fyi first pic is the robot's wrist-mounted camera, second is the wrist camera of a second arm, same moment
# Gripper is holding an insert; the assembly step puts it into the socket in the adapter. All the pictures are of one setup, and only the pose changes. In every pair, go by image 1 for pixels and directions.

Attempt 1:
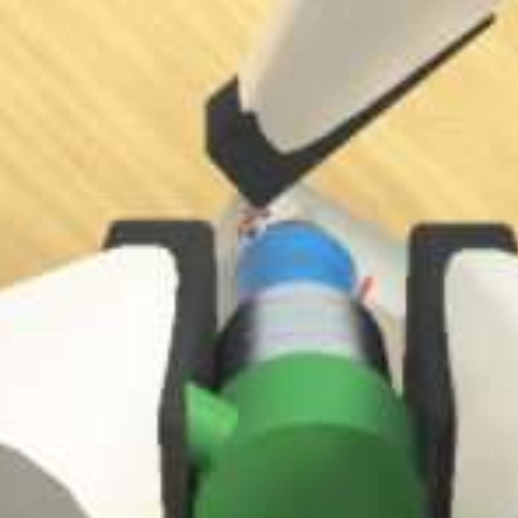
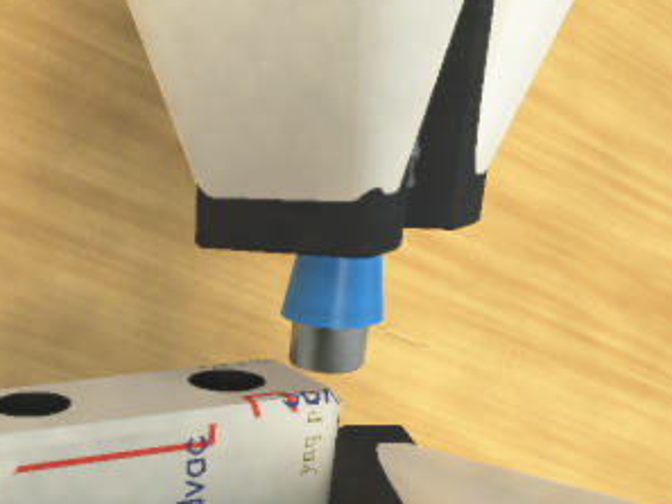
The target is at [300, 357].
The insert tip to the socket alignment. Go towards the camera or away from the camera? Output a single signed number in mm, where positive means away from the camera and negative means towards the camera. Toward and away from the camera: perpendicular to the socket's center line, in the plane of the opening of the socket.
12.9
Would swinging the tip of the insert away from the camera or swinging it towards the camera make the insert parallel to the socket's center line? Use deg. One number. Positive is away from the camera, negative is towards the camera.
-2
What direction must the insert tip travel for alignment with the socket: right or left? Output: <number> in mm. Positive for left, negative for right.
-0.7

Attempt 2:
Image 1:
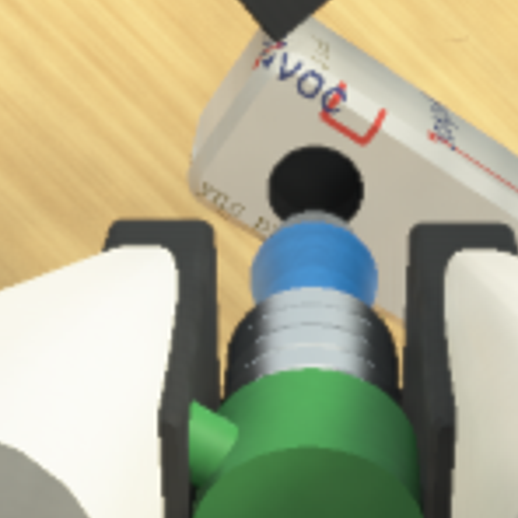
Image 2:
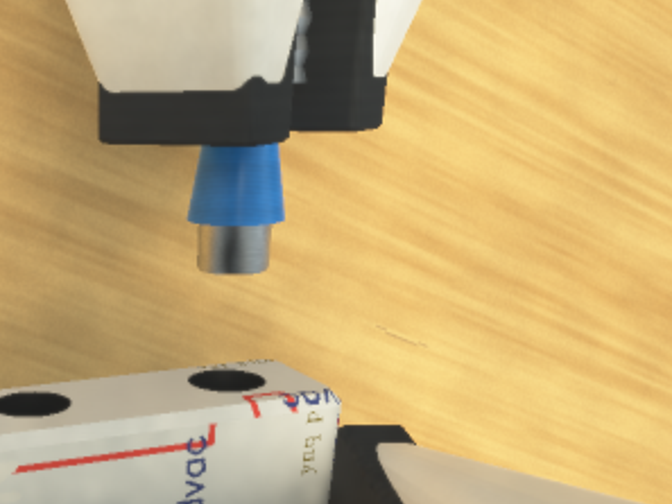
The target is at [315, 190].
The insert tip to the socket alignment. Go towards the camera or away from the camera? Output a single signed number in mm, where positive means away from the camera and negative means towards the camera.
0.0
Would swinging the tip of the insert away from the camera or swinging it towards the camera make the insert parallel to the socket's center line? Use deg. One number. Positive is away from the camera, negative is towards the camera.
0
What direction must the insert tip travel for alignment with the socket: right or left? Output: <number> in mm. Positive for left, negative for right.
0.0
